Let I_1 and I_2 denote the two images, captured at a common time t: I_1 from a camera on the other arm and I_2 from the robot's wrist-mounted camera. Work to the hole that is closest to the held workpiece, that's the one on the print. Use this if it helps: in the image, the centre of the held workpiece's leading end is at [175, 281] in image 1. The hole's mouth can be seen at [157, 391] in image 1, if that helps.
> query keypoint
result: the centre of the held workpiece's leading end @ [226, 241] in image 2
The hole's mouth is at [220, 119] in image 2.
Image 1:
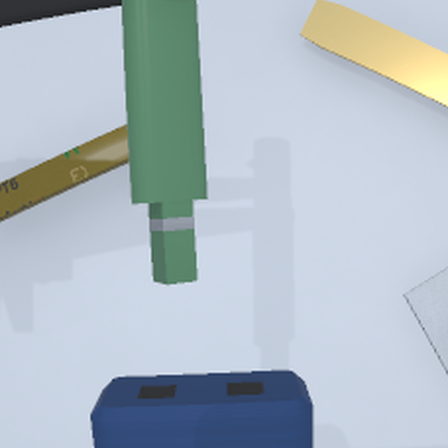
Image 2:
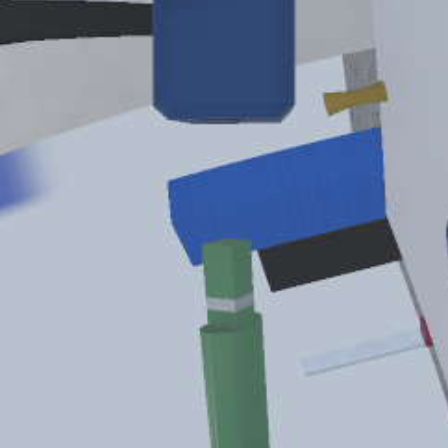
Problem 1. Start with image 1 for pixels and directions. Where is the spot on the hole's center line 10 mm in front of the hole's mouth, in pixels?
[152, 336]
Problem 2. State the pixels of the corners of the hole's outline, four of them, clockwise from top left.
[141, 386], [176, 385], [174, 397], [136, 398]
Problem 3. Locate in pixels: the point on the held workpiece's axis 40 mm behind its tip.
[161, 42]
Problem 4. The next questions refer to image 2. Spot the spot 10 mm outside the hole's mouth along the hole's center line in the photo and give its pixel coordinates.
[221, 186]
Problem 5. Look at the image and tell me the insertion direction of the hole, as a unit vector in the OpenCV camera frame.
[0.00, -0.97, -0.26]
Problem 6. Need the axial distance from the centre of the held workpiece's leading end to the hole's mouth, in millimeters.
19 mm
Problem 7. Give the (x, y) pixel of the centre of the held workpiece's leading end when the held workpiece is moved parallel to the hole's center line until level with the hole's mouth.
[224, 120]
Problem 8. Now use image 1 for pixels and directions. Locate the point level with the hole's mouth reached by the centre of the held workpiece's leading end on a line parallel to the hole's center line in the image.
[182, 390]
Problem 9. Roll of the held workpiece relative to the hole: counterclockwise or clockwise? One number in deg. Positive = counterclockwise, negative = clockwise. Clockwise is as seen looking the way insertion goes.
30
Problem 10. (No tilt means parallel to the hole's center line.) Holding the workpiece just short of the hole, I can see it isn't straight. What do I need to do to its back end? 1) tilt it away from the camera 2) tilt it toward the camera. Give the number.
2
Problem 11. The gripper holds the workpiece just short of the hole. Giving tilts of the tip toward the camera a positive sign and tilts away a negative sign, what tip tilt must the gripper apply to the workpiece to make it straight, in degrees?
-3°
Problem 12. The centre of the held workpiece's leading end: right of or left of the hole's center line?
Right
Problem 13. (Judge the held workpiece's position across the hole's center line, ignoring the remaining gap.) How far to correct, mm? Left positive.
4 mm
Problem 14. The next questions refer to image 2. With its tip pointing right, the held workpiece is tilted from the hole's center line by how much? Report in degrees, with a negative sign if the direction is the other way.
-3
